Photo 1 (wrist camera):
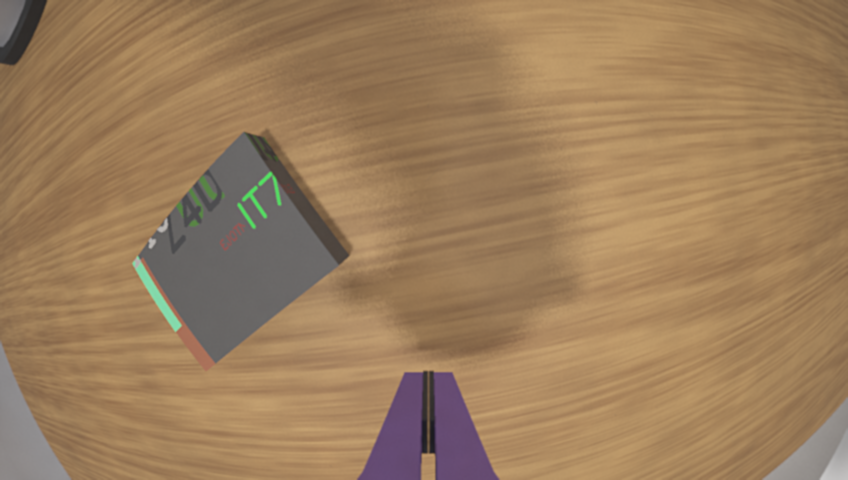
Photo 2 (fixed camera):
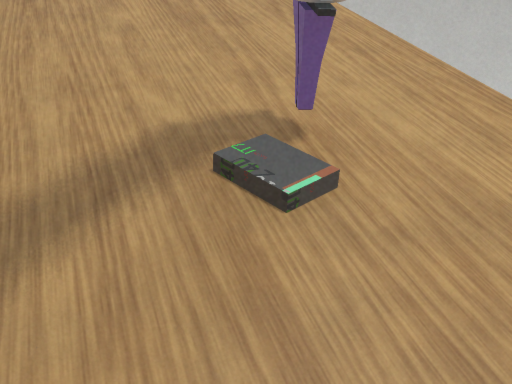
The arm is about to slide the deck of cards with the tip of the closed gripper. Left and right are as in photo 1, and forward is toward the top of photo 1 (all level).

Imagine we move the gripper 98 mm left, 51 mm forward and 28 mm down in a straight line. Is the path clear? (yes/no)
no
